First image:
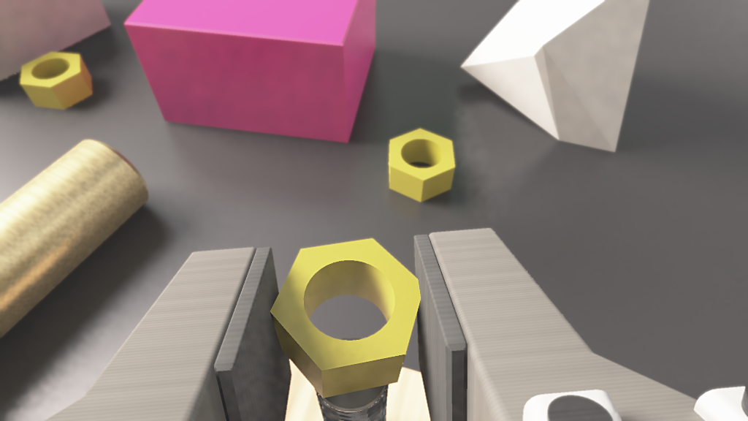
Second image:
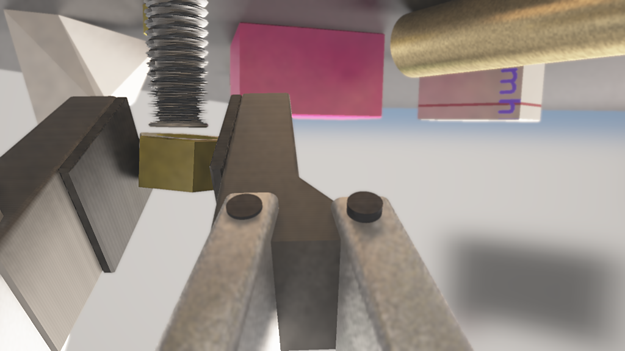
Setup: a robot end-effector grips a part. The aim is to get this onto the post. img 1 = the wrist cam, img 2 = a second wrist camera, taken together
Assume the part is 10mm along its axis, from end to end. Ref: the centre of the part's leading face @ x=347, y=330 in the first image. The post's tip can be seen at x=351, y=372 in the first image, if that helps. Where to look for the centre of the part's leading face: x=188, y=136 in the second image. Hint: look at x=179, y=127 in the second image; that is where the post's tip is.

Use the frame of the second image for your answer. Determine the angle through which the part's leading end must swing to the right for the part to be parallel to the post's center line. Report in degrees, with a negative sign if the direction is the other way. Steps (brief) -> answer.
Leading end at x=188, y=136
10 mm back along its center line: x=186, y=182
If it were straight, that would be at x=188, y=182
The difference has a component of 2.6 px to the left
At about 4.79 px/mm, that's 2.6 / 4.79 = 0.5 mm
Its rear end leans asin(0.5 / 10) = 3° that way, so its leading end points to the right
Answer: -3

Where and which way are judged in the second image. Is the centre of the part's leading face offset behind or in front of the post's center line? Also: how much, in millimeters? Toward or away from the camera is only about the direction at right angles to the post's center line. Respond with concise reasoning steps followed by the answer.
The second image: leading end at x=188, y=136, post at x=179, y=127
The first image: leading end at x=347, y=330, post at x=351, y=372
Let g be the gap along the axis, d the offset away from the second image's camera, and s the offset to the right in the second image
s ≈ 1.8 mm
In the second image it looks 1.9 mm out along the axis: 1.0 g - 0.01 d = 1.9
In the first image it looks 6.2 mm out along the axis: 0.36 g + 0.89 d + 0.28 s = 6.2
Solving: g = 2.0 mm, d = 5.6 mm
Answer: 5.6 mm behind

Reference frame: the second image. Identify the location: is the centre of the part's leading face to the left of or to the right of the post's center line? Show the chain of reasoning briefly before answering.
Leading end at x=188, y=136, post at x=179, y=127
Gap along the axis ≈ 2.0 mm
Pushed straight on, it lands at x=188, y=127
Its miss has a component of 8.9 px to the right
Scale that way ≈ 5.05 px/mm
Offset = 8.9 / 5.05 = 1.8 mm
Answer: Right

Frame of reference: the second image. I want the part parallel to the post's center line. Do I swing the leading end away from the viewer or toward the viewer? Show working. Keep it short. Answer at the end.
Leading end at x=188, y=136
10 mm back along its center line: x=186, y=182
If it were straight, that would be at x=188, y=182
The difference has a component of 0.2 px away from the viewer
At about 0.63 px/mm, that's 0.2 / 0.63 = 0.3 mm
Its rear end leans asin(0.3 / 10) = 2° that way, so its leading end points toward the viewer
Answer: Away
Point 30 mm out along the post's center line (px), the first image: x=342, y=265
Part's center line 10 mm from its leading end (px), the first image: x=349, y=298
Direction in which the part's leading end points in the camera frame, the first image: [-0.06, 0.64, 0.77]
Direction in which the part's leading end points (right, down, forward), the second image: [0.08, -0.99, -0.13]
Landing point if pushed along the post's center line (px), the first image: x=348, y=336
